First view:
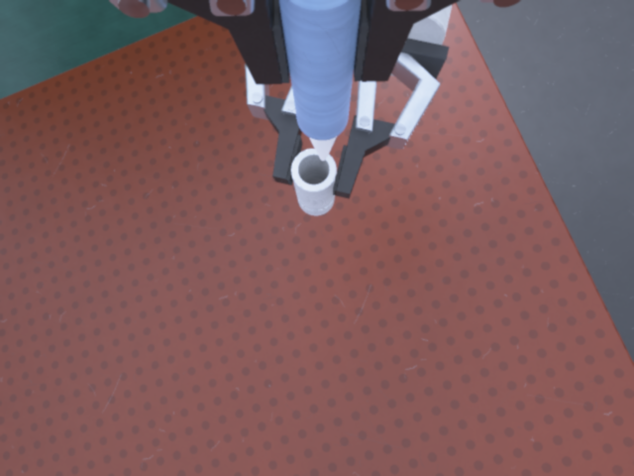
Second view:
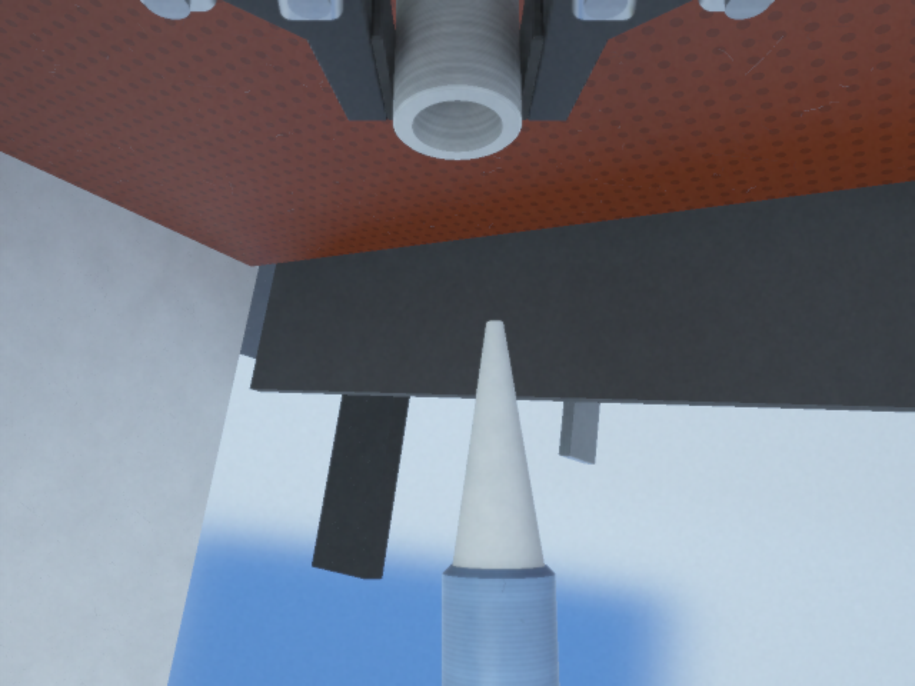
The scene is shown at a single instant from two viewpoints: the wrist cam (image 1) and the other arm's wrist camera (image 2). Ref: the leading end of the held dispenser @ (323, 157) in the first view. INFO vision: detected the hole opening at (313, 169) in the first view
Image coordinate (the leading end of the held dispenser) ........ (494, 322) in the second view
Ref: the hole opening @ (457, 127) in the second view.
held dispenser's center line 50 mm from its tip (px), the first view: (321, 84)
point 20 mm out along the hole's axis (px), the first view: (312, 151)
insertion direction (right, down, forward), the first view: [0.02, 0.17, 0.98]
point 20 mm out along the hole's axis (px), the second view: (457, 259)
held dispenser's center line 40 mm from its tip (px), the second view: (499, 636)
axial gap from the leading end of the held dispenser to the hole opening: 27.8 mm
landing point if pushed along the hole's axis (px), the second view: (492, 142)
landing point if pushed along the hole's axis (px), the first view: (323, 181)

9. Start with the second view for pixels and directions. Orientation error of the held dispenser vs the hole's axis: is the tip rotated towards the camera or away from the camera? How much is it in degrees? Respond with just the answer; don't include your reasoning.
0°

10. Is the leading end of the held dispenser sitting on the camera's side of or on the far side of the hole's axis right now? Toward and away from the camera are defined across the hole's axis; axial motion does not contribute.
far side

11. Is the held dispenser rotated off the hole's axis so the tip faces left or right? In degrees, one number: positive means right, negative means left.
0

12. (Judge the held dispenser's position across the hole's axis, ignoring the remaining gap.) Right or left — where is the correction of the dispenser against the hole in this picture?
Left

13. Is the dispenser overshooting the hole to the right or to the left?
right

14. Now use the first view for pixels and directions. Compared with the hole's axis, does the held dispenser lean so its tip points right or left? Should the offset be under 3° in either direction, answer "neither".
neither
